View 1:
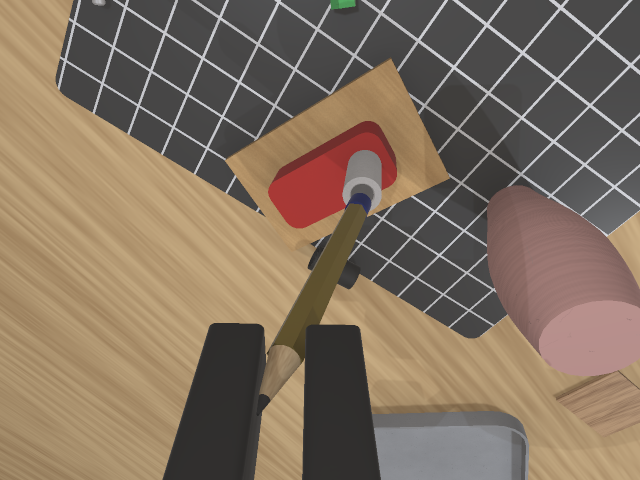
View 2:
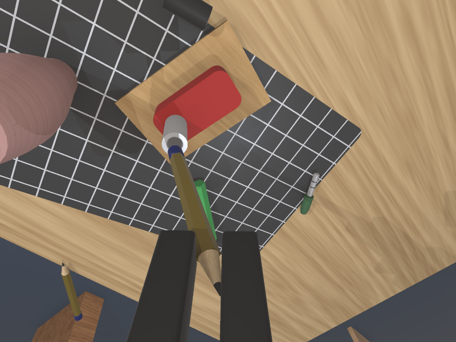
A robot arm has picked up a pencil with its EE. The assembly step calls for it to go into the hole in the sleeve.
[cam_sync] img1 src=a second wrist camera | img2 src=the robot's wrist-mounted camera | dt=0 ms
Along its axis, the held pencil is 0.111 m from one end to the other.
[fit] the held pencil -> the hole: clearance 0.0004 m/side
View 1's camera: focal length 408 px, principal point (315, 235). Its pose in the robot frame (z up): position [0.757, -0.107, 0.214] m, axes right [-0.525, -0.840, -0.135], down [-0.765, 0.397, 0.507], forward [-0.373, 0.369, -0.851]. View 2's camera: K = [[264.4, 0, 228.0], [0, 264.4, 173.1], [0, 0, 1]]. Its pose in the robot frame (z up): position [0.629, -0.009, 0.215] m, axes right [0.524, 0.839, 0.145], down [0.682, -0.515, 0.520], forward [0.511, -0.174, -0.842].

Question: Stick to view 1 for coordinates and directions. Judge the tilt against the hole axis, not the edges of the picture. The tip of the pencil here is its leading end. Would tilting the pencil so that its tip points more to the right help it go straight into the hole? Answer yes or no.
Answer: no
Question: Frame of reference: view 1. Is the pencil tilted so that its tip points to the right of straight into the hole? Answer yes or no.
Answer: yes
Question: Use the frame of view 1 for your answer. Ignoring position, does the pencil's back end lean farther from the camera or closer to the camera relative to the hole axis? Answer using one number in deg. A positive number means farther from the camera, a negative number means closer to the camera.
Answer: 0
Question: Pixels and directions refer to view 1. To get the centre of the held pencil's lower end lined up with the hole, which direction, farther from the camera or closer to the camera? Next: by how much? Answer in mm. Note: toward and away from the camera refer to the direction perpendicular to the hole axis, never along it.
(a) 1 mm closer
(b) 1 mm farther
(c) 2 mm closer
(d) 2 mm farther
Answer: b
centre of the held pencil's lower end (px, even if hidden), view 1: (360, 202)
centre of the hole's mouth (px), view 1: (362, 195)
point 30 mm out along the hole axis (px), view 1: (359, 227)
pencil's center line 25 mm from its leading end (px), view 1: (347, 228)
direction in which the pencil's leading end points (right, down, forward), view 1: [0.29, -0.48, 0.83]
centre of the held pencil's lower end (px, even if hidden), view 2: (174, 151)
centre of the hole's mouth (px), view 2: (174, 144)
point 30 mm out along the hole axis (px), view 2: (173, 165)
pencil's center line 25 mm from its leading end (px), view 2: (180, 169)
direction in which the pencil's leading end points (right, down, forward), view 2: [-0.30, -0.51, 0.81]
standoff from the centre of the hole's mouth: 9 mm
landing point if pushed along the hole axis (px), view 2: (175, 145)
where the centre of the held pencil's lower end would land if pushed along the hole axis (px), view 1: (361, 193)
